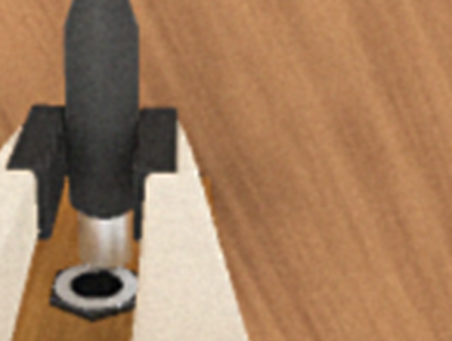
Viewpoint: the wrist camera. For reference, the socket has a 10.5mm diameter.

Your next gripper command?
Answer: Move the held plug 2.1 mm left and 4.3 mm to the near side. Then push it straight in.

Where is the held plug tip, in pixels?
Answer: [106, 261]

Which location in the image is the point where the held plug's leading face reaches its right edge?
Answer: [124, 261]

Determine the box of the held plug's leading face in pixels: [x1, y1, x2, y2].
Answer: [87, 252, 124, 271]

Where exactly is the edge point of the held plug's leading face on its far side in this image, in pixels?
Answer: [105, 252]

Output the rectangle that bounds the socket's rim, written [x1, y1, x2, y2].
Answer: [69, 270, 123, 300]

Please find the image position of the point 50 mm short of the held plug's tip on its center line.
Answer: [100, 17]

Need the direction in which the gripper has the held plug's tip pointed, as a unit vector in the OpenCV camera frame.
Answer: [-0.01, 0.98, 0.20]

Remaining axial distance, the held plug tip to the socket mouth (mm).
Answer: 2.7 mm

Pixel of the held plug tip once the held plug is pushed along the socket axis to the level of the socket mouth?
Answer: [106, 273]

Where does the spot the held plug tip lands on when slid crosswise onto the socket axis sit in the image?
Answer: [96, 273]
